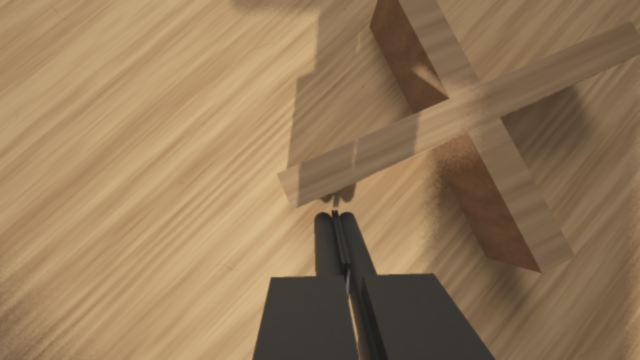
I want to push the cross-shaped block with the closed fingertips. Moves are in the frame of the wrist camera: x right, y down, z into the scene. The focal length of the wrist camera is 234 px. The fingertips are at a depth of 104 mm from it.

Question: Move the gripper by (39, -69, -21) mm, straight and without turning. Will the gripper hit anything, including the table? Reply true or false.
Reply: true

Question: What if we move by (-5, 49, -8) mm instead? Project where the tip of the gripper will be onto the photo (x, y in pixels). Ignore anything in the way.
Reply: (323, 348)
